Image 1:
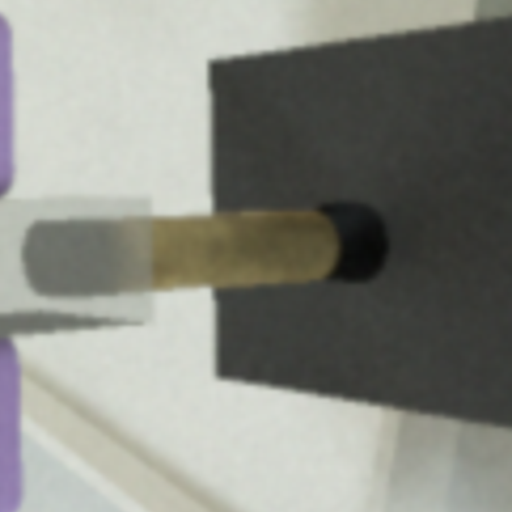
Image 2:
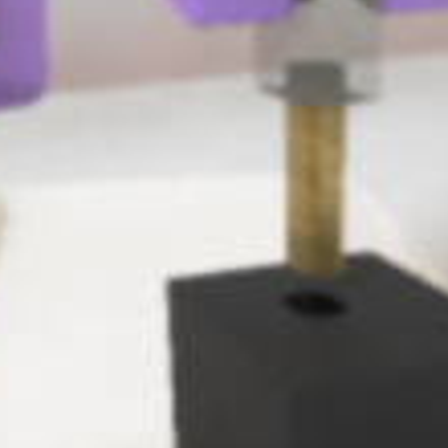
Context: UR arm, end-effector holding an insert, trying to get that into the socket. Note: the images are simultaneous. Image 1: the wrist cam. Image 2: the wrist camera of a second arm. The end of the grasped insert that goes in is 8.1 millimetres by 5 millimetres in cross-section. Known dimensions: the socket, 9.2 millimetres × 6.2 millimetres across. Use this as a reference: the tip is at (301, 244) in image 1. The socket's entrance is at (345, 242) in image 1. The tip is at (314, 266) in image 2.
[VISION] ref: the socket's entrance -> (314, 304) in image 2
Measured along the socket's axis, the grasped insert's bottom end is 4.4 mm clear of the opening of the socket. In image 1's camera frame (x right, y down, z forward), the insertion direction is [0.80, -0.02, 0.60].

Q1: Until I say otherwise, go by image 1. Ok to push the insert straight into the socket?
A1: Yes. It's lined up and straight, so guide it straight in.
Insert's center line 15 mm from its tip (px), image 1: (135, 254)
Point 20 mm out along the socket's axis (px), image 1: (128, 254)
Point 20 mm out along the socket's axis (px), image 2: (315, 123)
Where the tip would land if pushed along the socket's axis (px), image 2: (314, 304)
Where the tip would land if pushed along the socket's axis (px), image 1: (345, 242)
